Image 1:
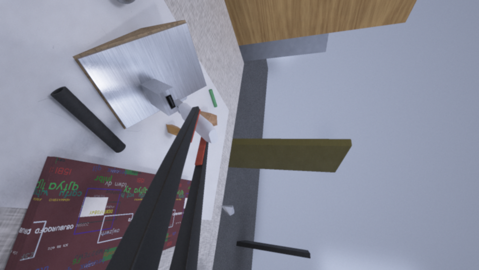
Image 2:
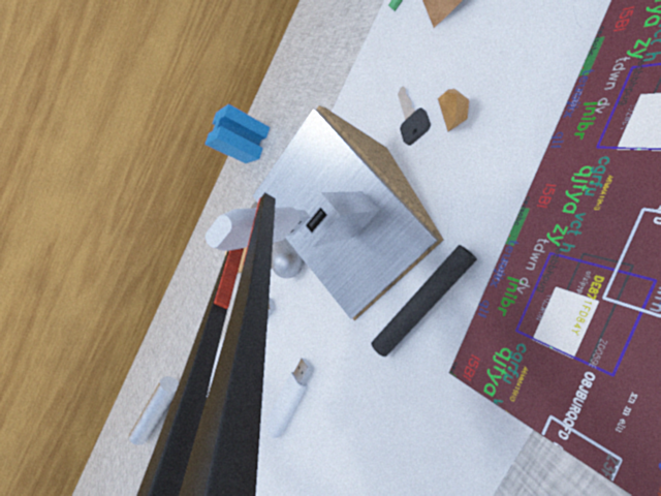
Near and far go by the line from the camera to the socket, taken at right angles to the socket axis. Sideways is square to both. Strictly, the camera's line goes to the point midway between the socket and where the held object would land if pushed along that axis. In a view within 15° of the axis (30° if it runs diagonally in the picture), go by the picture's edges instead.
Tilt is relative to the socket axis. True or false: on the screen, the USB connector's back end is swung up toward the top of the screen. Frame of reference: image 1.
False

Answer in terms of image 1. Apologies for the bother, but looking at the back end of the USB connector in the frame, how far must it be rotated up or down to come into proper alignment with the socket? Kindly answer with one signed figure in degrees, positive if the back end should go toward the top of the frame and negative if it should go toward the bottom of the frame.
+7°

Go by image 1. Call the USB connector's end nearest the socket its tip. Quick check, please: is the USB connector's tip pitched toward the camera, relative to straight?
Yes
